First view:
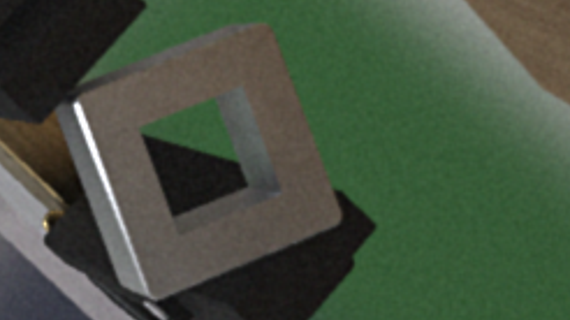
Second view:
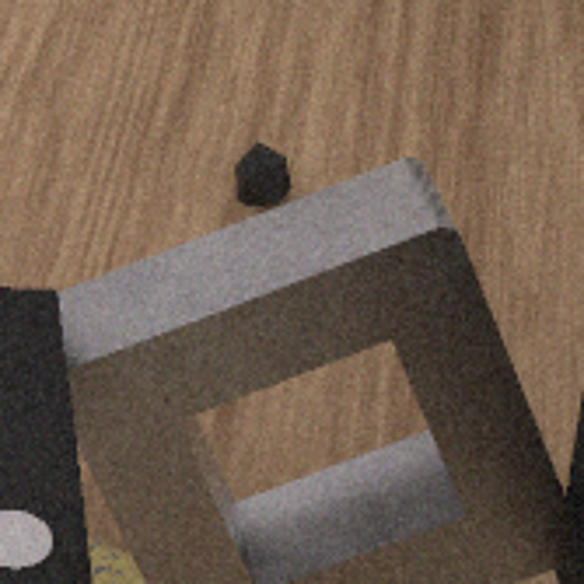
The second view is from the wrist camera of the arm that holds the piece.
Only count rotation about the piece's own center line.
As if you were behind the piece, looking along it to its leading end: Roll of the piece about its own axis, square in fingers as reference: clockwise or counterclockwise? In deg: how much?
counterclockwise, 26°
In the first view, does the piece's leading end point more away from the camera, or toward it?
toward
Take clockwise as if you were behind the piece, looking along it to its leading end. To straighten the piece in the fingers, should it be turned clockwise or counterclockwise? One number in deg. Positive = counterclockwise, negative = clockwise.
-26
